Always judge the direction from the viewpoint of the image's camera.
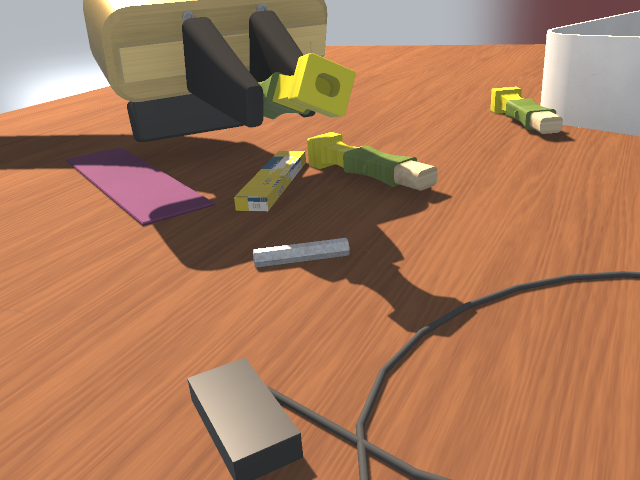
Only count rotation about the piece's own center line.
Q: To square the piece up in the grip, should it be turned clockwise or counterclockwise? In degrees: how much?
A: 28° counterclockwise

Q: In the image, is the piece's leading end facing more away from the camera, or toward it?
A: toward
